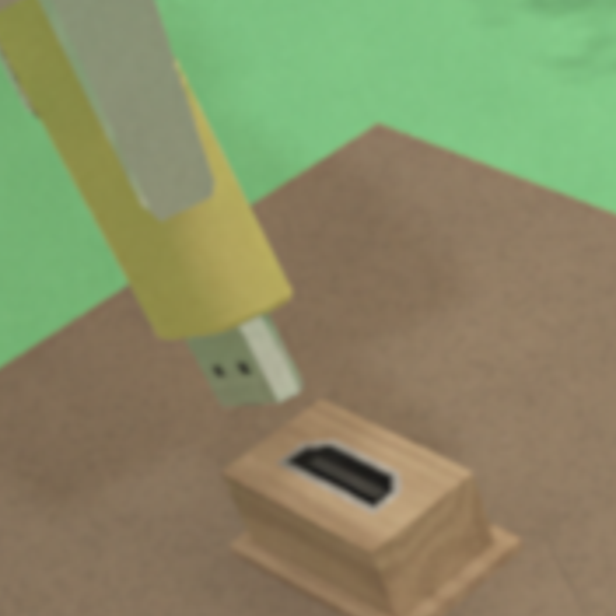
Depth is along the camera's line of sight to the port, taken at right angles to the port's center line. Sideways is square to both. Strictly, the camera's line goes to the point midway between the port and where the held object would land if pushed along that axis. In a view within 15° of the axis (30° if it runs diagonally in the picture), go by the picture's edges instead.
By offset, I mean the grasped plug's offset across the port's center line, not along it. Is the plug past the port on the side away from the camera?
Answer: Yes

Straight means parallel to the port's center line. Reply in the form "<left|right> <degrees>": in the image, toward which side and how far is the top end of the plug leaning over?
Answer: left 5

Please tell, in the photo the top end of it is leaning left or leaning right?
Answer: left

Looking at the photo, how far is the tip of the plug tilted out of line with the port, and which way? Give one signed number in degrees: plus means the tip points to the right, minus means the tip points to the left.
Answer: 5°

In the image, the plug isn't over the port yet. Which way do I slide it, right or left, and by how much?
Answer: Right, 5 mm

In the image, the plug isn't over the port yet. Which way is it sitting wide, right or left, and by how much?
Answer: Left, 5 mm

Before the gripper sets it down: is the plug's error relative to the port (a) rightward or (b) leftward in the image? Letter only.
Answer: b

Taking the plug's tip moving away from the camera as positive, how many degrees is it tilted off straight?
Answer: -24°

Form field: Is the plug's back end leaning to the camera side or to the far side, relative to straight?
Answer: The back end leans 24° to the far side.
